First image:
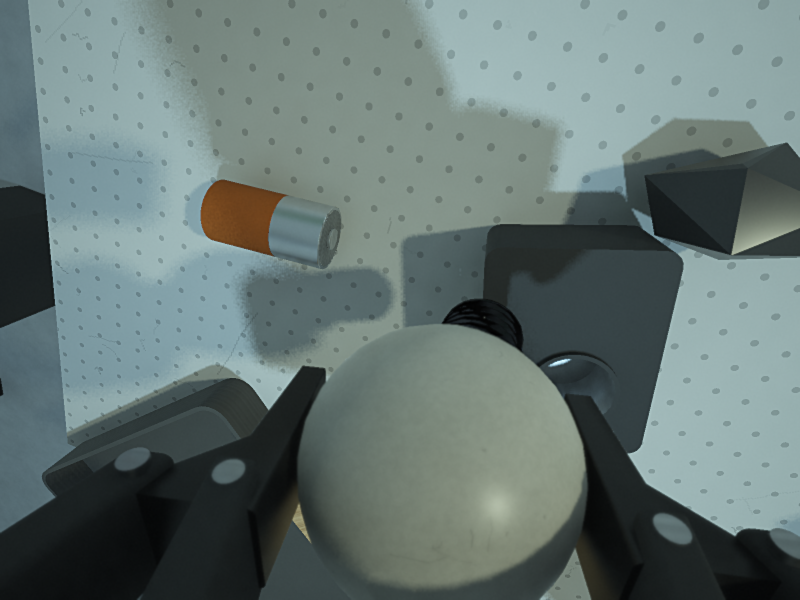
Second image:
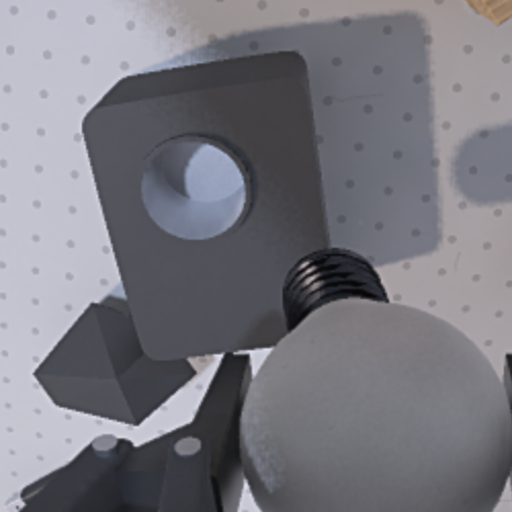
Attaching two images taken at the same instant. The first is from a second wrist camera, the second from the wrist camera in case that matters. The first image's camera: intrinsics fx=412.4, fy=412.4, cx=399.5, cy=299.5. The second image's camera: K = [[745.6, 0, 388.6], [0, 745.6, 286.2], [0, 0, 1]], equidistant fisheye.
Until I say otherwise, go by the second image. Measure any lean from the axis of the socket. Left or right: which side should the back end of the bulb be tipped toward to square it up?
Left
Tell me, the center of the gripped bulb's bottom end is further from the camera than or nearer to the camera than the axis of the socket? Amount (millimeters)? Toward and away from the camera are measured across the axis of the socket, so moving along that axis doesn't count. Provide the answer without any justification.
17 mm further
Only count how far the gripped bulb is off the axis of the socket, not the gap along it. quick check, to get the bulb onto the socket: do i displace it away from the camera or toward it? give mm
toward the camera, 17 mm
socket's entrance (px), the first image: (572, 392)
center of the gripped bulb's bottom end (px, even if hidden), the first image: (481, 334)
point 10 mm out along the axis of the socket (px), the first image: (577, 410)
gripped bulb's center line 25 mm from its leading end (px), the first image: (467, 374)
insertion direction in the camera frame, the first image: [0.21, -0.38, 0.90]
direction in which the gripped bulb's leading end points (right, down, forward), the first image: [0.32, -0.35, 0.88]
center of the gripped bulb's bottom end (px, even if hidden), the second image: (330, 290)
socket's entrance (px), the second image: (192, 192)
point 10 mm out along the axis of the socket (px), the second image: (187, 207)
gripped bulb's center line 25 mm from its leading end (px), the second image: (347, 345)
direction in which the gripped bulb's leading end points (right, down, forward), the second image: [-0.22, -0.49, 0.84]
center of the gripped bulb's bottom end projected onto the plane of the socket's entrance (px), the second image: (329, 267)
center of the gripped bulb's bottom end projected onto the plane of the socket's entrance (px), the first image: (483, 317)
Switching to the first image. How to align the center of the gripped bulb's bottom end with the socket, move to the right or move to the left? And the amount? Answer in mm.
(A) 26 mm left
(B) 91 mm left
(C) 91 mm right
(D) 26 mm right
D
